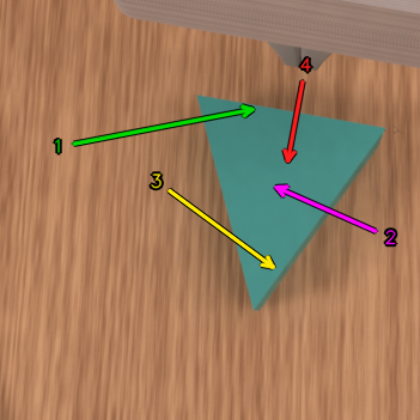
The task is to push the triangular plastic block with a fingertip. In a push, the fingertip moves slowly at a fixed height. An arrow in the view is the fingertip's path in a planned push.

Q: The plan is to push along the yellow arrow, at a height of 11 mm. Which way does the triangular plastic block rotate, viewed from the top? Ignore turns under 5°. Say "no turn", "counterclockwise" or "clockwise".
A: counterclockwise
